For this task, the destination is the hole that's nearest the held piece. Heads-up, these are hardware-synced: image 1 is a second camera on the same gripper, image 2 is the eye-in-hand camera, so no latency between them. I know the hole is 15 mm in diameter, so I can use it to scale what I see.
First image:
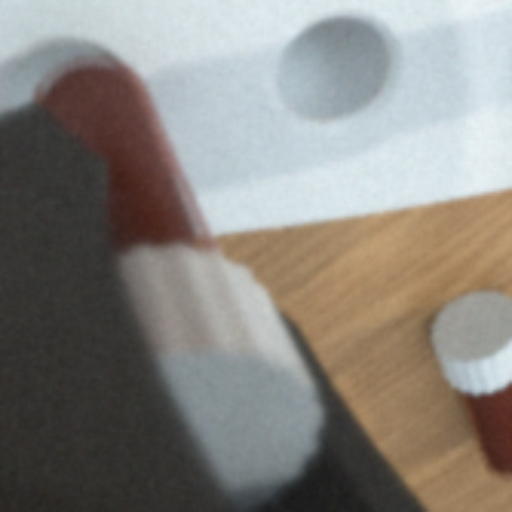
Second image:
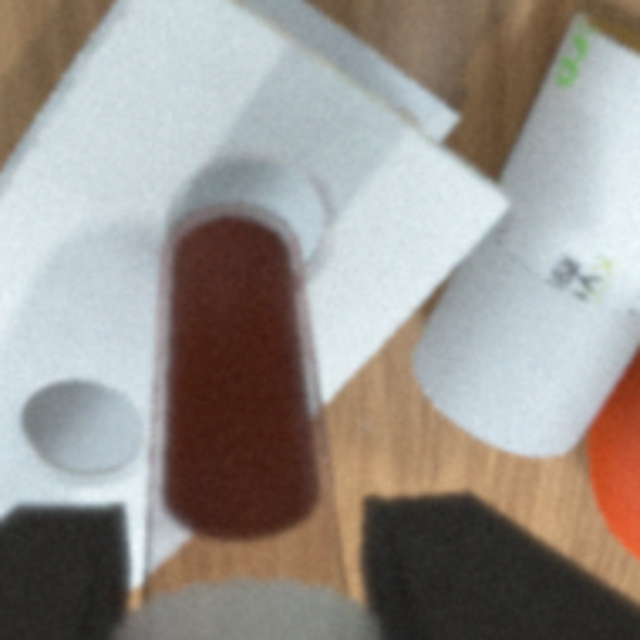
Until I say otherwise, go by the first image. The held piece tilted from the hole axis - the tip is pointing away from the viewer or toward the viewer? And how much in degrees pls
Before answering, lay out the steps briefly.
If it were straight, the held piece would be seen about 30° from end-on
It's seen about 25° from end-on
Its tail end leans 30 - 25 = 5° toward the viewer, so its tip points away from the viewer
So: 5 degrees away

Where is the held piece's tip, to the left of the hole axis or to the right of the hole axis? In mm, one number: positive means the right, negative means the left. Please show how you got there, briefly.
Tip at (90, 107), hole at (64, 102)
Gap along the axis ≈ 1.0 mm
Pushed straight in, it lands at (89, 103)
Its miss has a component of 25.8 px to the right
Scale that way ≈ 8.29 px/mm
Offset = 25.8 / 8.29 = 3.1 mm
So: 3.1

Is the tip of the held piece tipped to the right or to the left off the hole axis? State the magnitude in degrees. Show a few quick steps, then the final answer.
Tip at (90, 107)
30 mm back along its center line: (126, 242)
If it were straight, that would be at (95, 270)
The difference has a component of 30.0 px to the right
At about 11.34 px/mm, that's 30.0 / 11.34 = 2.6 mm
Its tail end leans asin(2.6 / 30) = 5° that way, so its tip points to the left
So: 5 degrees left

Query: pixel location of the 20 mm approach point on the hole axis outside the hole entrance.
(61, 198)

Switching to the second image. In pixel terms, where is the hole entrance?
(252, 231)

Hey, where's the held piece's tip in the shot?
(231, 255)

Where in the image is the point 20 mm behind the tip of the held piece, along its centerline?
(237, 396)

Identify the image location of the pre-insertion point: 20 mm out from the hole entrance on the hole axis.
(258, 343)

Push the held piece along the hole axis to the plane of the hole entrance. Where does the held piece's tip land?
(231, 250)

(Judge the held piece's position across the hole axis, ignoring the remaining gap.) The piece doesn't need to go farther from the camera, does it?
No, it doesn't.

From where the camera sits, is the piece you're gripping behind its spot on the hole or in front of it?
Behind
